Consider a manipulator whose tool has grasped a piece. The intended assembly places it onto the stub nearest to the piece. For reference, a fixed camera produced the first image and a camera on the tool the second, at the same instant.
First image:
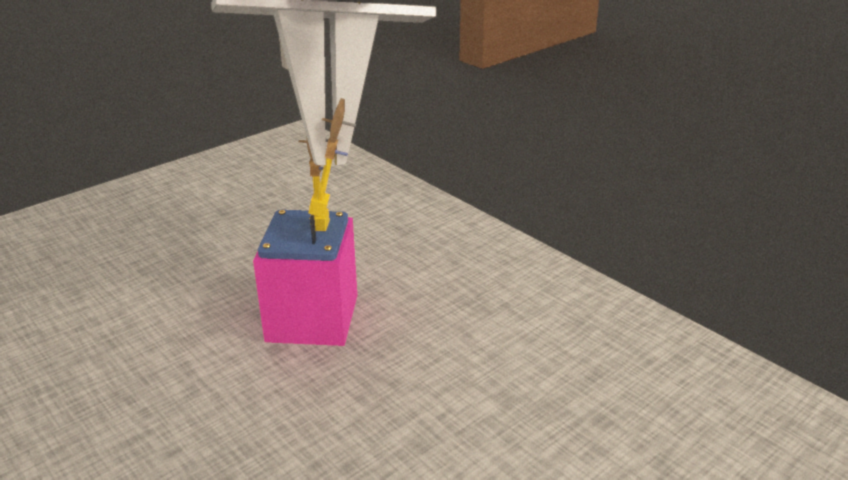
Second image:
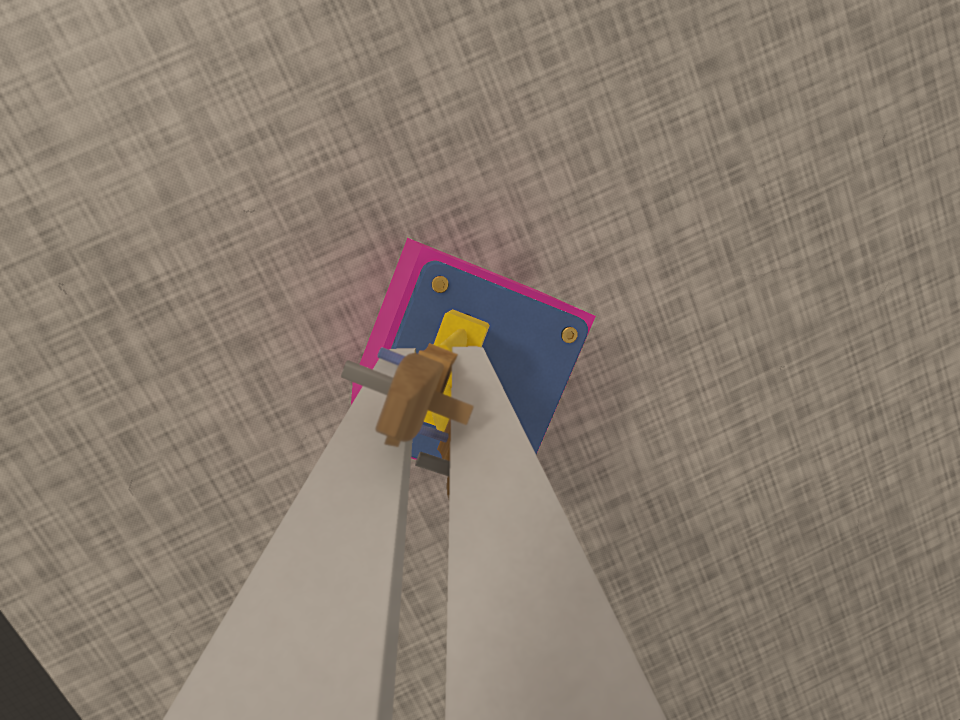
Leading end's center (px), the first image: (317, 210)
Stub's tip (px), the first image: (312, 216)
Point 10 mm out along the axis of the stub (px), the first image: (310, 202)
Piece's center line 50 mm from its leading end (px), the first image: (333, 138)
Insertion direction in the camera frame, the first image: [0.01, 0.85, 0.52]
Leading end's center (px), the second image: (460, 343)
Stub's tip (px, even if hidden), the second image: (475, 336)
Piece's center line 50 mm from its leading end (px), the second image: (425, 380)
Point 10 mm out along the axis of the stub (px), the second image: (482, 343)
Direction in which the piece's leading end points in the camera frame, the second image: [0.09, -0.15, 0.98]
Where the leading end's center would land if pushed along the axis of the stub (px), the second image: (458, 340)
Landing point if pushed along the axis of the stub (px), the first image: (318, 214)
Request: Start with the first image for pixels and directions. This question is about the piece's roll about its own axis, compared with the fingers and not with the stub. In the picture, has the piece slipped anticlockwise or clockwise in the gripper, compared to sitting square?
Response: clockwise
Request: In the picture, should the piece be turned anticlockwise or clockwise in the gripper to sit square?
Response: anticlockwise
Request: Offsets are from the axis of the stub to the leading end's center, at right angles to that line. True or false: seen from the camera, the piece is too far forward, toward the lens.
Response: False
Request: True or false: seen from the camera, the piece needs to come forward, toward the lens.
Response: True
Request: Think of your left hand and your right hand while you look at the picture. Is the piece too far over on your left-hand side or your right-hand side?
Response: It's too far over on the right-hand side.
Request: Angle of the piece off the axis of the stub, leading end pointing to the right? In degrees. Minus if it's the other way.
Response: -15
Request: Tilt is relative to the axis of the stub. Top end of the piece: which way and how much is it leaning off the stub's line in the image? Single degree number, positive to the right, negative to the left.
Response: 15°
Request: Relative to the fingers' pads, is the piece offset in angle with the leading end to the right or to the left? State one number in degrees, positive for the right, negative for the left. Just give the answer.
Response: -6
